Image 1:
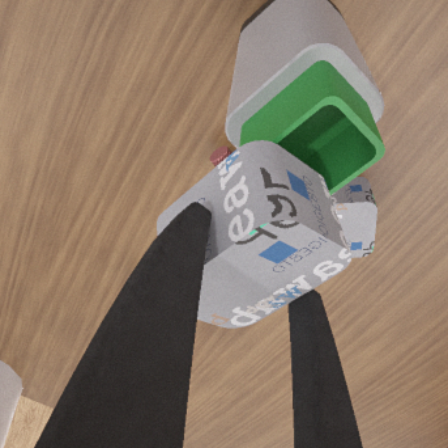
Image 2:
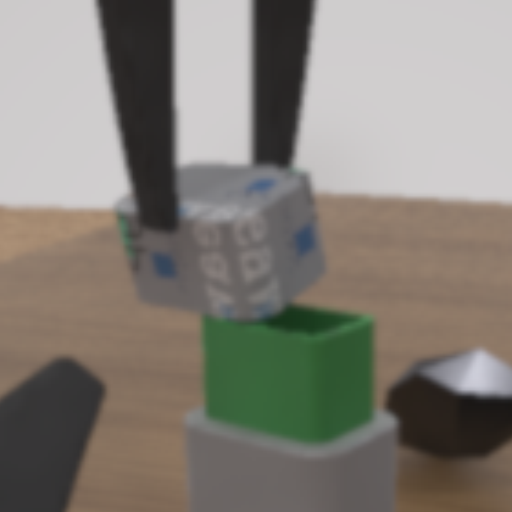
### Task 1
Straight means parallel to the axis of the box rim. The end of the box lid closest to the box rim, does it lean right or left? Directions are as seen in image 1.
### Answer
It leans left.

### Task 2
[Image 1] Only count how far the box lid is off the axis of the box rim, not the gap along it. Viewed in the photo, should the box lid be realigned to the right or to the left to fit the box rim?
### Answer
Right

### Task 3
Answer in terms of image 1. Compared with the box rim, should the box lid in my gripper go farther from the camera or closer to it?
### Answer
It should go closer to the camera.

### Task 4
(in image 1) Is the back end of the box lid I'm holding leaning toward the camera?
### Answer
No.
